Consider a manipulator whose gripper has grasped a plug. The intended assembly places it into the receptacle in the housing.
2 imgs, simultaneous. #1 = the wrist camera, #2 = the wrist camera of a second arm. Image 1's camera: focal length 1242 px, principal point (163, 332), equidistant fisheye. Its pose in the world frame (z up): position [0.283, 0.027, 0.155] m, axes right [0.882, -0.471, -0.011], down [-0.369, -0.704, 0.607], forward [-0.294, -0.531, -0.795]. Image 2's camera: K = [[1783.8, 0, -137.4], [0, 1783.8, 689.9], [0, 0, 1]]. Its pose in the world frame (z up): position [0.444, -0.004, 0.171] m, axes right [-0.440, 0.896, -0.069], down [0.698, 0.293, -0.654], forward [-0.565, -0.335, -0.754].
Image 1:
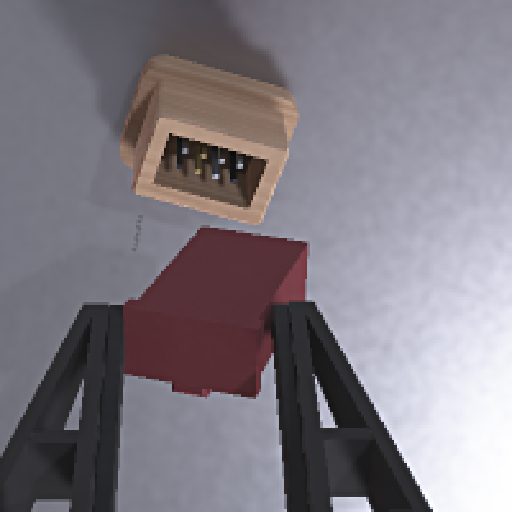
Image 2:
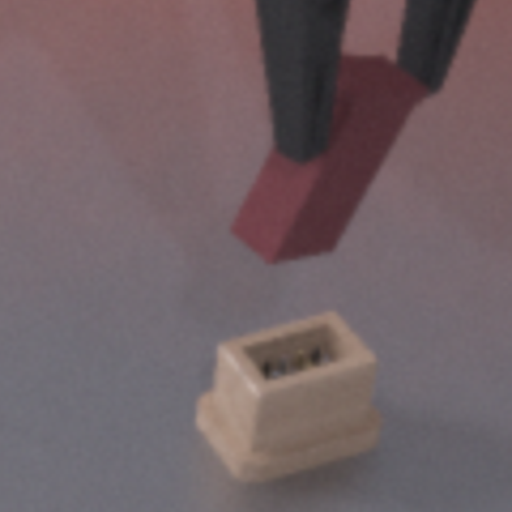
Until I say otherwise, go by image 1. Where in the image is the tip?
(254, 262)
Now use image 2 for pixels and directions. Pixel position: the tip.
(280, 243)
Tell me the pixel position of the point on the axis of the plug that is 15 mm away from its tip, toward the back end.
(336, 138)
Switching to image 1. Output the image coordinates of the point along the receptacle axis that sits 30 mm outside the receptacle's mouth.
(215, 308)
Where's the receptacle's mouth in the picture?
(209, 172)
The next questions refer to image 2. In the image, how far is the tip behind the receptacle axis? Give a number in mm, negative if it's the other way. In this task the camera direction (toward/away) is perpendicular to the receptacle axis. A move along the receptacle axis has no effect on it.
-2.9
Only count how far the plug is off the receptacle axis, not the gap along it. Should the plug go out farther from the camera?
Yes
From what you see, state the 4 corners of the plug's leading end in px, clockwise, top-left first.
(228, 231), (291, 221), (331, 254), (269, 266)
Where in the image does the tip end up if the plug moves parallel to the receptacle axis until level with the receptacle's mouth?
(265, 362)
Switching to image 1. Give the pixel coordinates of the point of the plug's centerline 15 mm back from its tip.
(214, 316)
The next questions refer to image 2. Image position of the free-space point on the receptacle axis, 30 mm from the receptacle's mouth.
(326, 157)
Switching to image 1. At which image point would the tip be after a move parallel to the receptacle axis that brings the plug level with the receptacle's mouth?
(247, 180)
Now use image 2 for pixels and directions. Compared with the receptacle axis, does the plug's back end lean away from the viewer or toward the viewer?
Away
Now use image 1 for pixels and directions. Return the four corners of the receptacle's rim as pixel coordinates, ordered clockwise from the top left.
(169, 133), (268, 160), (248, 209), (152, 183)
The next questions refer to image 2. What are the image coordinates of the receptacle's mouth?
(298, 351)
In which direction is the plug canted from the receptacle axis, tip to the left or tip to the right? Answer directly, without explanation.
Left
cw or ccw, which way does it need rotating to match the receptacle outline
cw
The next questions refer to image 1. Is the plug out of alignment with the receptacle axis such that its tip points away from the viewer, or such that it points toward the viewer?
Away
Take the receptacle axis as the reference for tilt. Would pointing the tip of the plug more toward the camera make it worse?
No
